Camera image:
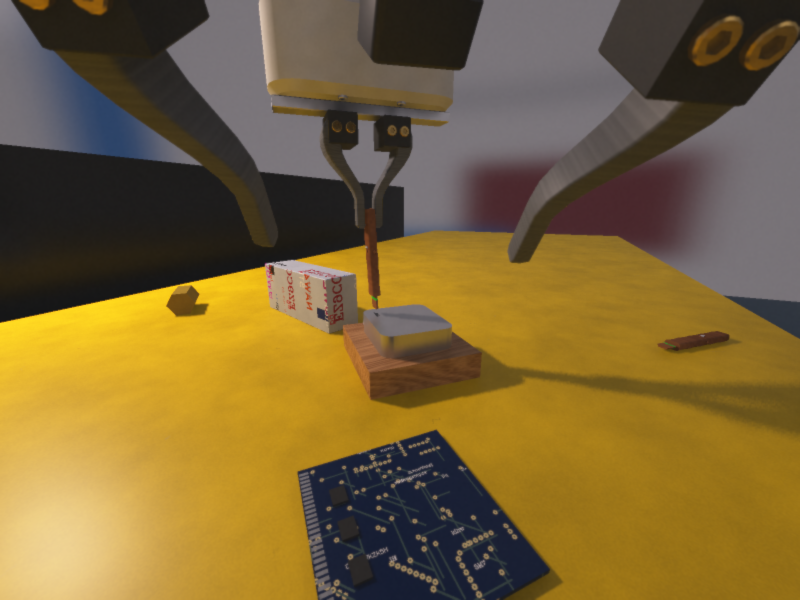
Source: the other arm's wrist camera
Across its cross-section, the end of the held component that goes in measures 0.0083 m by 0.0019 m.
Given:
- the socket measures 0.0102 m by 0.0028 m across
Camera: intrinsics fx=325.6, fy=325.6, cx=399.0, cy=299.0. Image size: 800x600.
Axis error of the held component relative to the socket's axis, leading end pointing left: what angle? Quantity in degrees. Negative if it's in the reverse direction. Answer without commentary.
-2.5
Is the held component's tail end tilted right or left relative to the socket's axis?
Left
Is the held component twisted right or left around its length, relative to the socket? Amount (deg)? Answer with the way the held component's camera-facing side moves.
Can't tell exactly from this view: probably between 2.0° left and 38.0° right. I'd look again from closer, or from another side.
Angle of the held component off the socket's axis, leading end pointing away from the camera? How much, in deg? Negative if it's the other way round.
0.8
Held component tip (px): (375, 307)
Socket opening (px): (377, 314)
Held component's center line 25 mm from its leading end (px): (373, 273)
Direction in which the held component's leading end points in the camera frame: [0.05, 0.95, 0.30]
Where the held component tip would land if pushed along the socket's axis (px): (375, 313)
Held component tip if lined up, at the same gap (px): (376, 308)
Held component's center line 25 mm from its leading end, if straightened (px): (374, 273)
